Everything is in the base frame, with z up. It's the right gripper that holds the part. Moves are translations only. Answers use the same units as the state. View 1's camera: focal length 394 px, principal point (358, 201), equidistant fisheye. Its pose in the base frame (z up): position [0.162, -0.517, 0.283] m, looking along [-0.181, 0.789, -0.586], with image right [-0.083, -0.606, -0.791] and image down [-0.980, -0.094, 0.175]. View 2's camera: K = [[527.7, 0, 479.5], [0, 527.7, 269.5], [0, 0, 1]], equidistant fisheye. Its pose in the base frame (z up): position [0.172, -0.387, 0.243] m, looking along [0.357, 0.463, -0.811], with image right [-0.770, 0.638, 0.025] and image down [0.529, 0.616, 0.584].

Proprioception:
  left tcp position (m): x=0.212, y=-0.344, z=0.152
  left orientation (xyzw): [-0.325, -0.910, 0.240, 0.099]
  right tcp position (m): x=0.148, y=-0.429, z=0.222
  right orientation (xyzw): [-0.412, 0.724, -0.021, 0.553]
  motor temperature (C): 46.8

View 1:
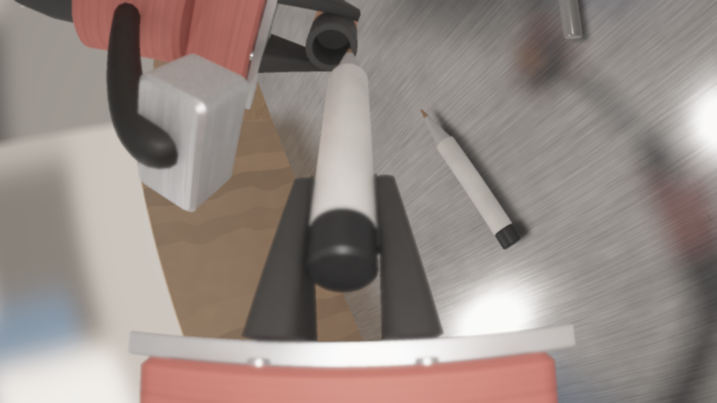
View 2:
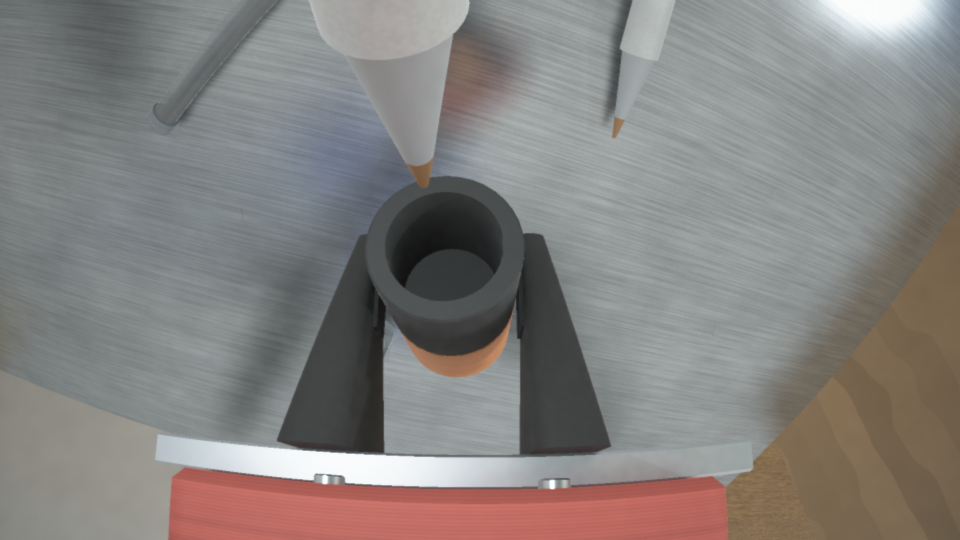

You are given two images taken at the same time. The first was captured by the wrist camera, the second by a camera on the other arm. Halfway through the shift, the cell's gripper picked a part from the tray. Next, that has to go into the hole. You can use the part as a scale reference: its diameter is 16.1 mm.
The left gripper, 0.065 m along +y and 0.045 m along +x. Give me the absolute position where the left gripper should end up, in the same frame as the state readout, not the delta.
x=0.257, y=-0.279, z=0.152
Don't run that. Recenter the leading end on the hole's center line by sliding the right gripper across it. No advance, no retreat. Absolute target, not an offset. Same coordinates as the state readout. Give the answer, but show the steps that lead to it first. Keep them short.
Now at x=0.148, y=-0.429, z=0.222
Move by x=0.001, y=0.006, z=0.007
x: 0.148 + 0.001 = 0.149
y: -0.429 + 0.006 = -0.423
z: 0.222 + 0.007 = 0.229
=> x=0.149, y=-0.423, z=0.229
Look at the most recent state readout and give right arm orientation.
[-0.412, 0.724, -0.021, 0.553]
